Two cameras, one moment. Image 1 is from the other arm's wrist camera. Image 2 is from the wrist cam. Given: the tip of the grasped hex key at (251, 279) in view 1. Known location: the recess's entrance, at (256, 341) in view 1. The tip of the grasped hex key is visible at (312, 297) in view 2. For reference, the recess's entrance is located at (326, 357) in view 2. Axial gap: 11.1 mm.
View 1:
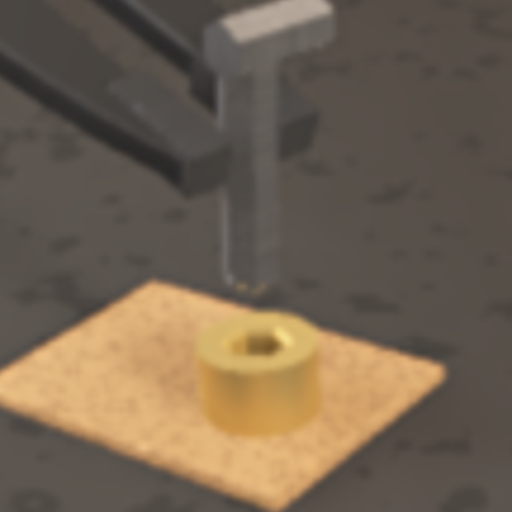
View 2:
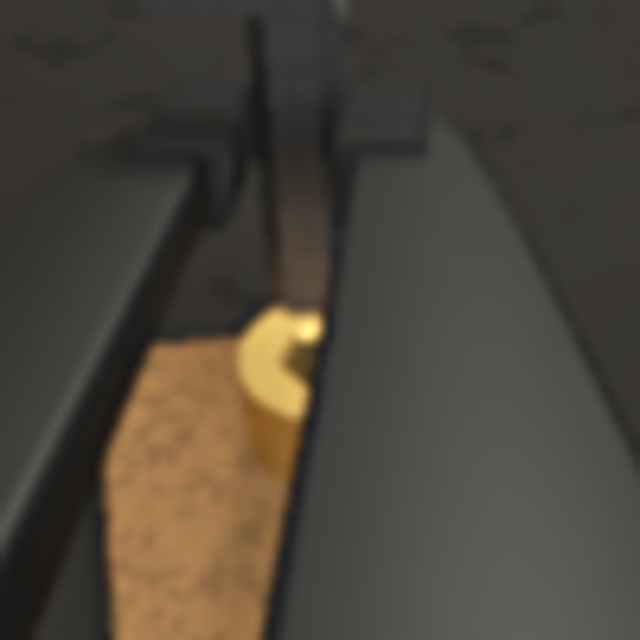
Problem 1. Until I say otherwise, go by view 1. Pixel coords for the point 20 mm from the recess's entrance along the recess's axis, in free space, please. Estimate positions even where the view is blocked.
(249, 235)
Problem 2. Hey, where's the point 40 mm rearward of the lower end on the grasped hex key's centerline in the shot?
(246, 55)
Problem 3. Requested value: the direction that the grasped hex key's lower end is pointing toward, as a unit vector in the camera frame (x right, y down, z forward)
[0.05, 0.87, 0.49]
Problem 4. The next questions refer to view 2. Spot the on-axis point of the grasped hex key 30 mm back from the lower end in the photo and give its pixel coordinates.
(297, 75)
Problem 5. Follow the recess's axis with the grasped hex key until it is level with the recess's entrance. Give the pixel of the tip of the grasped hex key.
(317, 365)
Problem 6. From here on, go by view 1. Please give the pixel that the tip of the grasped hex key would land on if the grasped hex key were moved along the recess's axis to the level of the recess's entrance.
(255, 336)
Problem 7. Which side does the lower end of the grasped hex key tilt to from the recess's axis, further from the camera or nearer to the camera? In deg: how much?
further, 2°
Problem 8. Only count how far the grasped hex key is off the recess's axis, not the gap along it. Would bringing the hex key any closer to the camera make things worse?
No
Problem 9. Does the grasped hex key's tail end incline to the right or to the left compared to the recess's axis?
right
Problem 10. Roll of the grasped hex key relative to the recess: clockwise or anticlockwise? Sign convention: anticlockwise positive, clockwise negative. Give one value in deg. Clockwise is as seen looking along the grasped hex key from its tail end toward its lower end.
-11
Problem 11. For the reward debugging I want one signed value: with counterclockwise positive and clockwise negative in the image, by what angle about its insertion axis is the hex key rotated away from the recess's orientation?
-11°
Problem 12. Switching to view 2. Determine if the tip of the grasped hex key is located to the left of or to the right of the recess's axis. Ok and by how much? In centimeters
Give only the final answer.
left, 0.11 cm
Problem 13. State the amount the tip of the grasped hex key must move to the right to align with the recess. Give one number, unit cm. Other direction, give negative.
0.11
